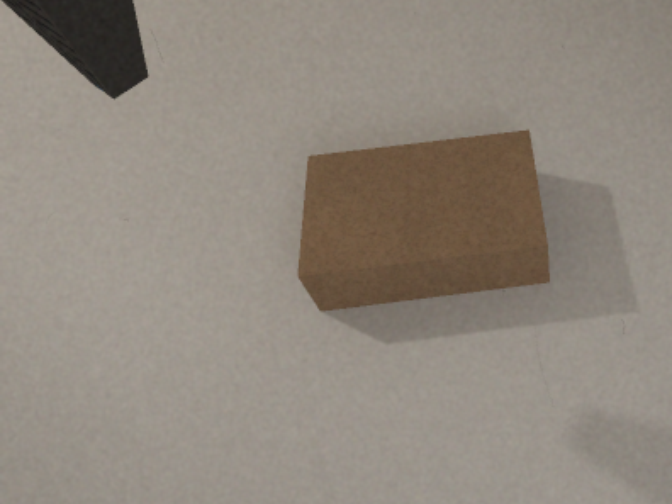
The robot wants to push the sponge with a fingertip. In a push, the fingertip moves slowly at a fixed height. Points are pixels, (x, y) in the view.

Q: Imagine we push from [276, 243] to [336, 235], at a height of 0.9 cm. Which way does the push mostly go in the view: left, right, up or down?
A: right

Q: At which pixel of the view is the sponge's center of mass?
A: [427, 218]

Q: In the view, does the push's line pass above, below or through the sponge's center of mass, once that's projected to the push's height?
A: Through it

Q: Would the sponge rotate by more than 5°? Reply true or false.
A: false
